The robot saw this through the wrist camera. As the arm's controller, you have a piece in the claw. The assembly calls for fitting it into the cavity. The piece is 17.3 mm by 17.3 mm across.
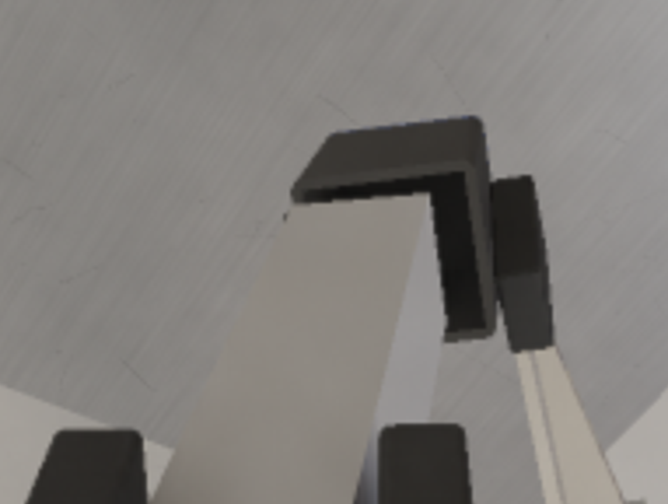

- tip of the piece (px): (370, 264)
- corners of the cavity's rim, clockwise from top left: (301, 190), (464, 170), (486, 328), (328, 347)
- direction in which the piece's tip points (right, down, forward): [0.01, -0.43, 0.90]
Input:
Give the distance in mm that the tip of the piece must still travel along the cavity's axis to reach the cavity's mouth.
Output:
Hard to tell from nearly end-on: roughly 19 to 44 mm. A look from the side would help.
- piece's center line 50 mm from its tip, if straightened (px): (320, 389)
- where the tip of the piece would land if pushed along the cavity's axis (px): (390, 214)
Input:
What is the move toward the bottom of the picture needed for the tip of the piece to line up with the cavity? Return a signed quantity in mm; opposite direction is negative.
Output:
7
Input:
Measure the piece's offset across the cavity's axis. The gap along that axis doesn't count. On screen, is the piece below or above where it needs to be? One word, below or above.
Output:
above
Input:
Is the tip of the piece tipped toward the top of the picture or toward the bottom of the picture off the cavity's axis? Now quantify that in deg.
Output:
up, 7°
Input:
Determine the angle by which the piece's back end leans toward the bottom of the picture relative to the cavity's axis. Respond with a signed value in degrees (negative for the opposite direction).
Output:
7
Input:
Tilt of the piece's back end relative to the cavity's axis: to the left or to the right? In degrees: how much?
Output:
left, 1°
